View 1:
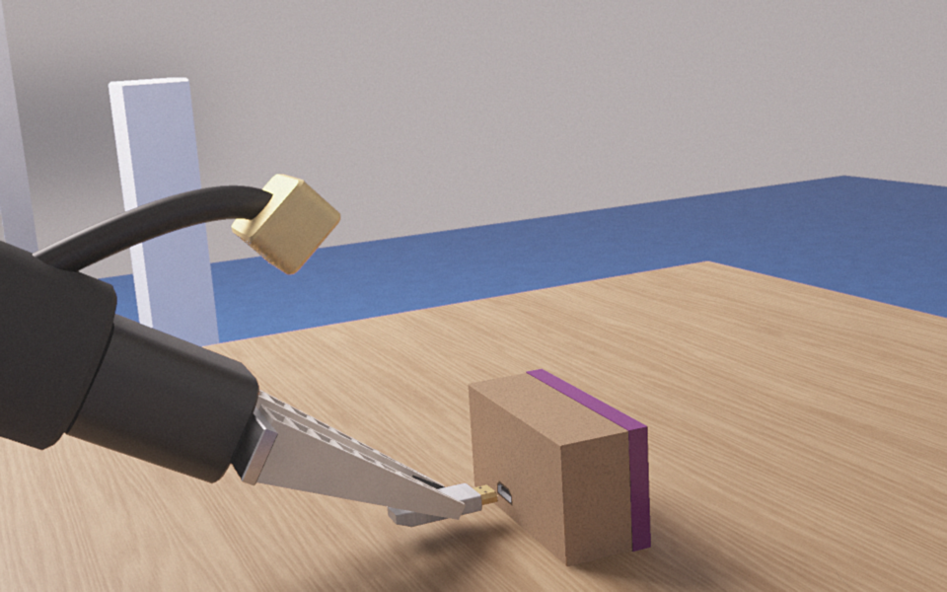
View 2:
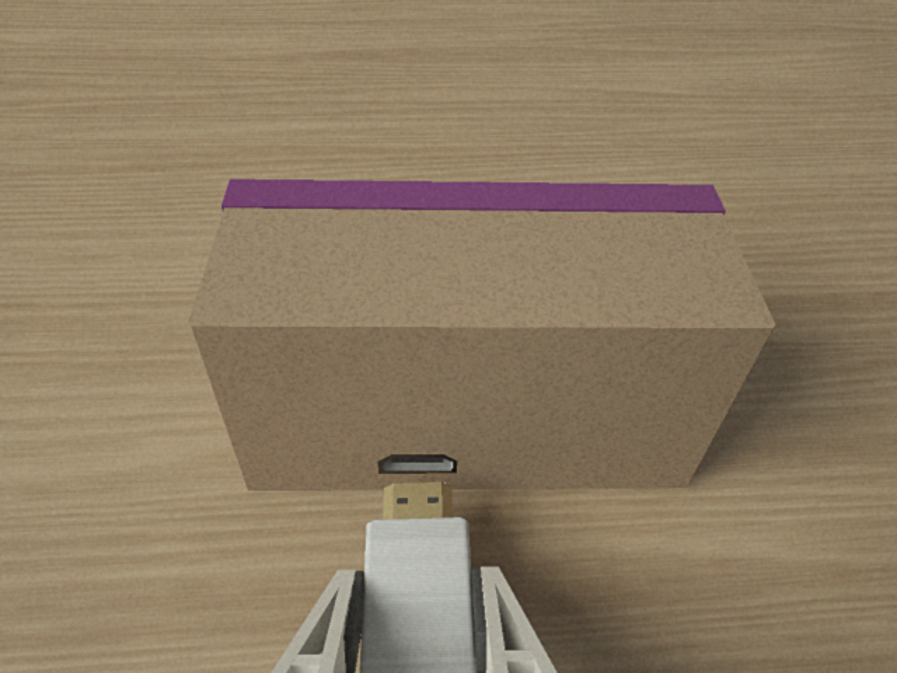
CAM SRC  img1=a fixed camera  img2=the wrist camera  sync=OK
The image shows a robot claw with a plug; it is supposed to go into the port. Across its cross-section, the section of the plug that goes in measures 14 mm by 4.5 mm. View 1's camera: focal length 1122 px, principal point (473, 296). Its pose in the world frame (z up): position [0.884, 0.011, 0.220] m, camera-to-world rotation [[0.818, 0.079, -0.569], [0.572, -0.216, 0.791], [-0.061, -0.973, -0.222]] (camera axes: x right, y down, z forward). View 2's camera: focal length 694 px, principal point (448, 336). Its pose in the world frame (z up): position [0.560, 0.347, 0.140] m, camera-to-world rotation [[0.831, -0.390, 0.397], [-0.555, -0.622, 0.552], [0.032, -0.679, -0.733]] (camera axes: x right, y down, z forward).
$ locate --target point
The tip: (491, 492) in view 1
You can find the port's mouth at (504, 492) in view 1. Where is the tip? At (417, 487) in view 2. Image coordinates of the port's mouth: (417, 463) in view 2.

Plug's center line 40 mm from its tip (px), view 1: (411, 511)
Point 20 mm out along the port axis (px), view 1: (465, 501)
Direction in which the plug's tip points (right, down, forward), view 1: [0.92, -0.15, 0.37]
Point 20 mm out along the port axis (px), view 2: (417, 551)
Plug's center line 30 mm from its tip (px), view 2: (418, 636)
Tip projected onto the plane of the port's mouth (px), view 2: (418, 460)
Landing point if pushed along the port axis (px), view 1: (504, 489)
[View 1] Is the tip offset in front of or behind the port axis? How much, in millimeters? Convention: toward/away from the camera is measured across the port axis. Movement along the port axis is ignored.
In front, 1 mm
